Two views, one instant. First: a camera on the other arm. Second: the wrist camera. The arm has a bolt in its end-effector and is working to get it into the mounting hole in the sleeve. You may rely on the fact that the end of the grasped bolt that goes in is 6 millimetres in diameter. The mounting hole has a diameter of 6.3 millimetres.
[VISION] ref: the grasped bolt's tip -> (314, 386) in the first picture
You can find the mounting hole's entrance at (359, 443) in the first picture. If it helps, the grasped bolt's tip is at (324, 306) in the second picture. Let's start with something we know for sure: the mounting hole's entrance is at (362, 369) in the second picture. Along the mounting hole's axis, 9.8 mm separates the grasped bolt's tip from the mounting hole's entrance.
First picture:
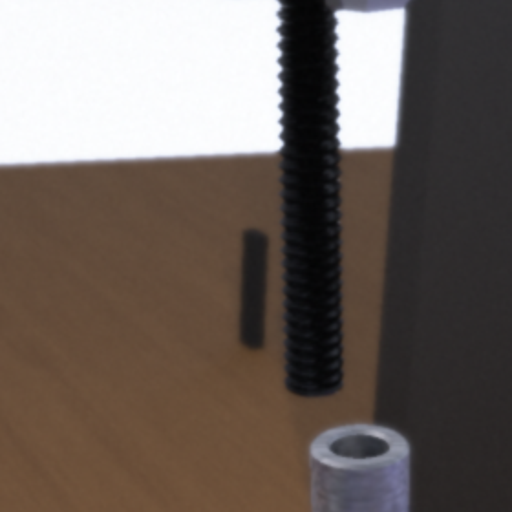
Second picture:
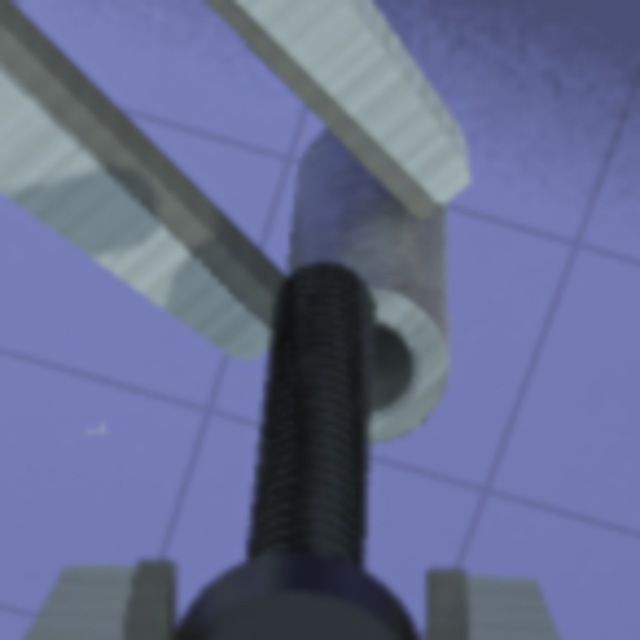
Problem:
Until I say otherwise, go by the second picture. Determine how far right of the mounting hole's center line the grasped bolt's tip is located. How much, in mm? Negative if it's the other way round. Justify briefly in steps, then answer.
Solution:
Leading end at (324, 306), mounting hole at (362, 369)
Gap along the axis ≈ 9.8 mm
Pushed straight in, it lands at (329, 240)
Its miss has a component of 40.9 px left
Scale that way ≈ 16.54 px/mm
Offset = 40.9 / 16.54 = 2.5 mm
Final answer: -2.5
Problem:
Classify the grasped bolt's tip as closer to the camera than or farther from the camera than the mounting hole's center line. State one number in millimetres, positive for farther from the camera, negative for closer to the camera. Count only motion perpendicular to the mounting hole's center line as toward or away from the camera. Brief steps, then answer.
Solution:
The second picture: leading end at (324, 306), mounting hole at (362, 369)
The first picture: leading end at (314, 386), mounting hole at (359, 443)
Let g be the gap along the axis, d the offset away from the second picture's camera, and s the offset to the right in the second picture
s ≈ -2.5 mm
In the second picture it looks -3.5 mm out along the axis: 0.42 g + 0.91 d + 0.01 s = -3.5
In the first picture it looks 5.6 mm out along the axis: 0.9 g + 0.3 d + 0.31 s = 5.6
Solving: g = 9.9 mm, d = -8.4 mm
Final answer: -8.4
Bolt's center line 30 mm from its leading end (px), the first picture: (308, 74)
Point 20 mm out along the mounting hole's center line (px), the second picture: (356, 522)
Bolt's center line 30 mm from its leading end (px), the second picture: (305, 559)
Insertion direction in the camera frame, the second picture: [0.00, -0.34, 0.94]
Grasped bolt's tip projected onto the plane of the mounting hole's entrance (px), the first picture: (316, 476)
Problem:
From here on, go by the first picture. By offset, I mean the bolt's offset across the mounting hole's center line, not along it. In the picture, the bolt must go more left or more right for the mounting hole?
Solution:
More right
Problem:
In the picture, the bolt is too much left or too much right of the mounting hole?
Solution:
Too much left
